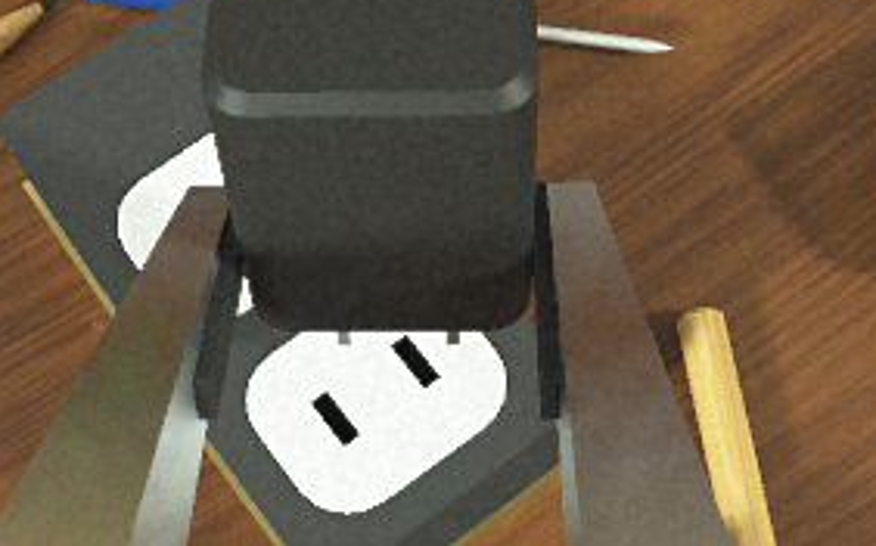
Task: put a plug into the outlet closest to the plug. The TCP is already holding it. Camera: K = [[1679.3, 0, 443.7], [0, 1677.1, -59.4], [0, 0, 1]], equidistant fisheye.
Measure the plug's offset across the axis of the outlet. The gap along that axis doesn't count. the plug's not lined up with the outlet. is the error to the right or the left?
to the right
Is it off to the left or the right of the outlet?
right
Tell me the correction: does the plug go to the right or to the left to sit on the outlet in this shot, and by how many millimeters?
To the left, 5.0 millimeters
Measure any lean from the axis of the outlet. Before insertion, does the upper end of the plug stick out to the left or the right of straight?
right
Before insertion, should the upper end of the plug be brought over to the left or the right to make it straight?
left
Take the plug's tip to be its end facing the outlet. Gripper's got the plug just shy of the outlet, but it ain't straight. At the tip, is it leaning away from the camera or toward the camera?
Toward
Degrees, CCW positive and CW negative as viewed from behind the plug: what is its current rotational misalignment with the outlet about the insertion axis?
-37°
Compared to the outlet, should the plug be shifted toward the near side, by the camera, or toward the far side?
Toward the near side, 1.4 mm.
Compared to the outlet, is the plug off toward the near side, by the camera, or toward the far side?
Toward the far side, 1.4 mm.
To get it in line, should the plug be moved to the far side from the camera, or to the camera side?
To the camera side, 1.4 mm.
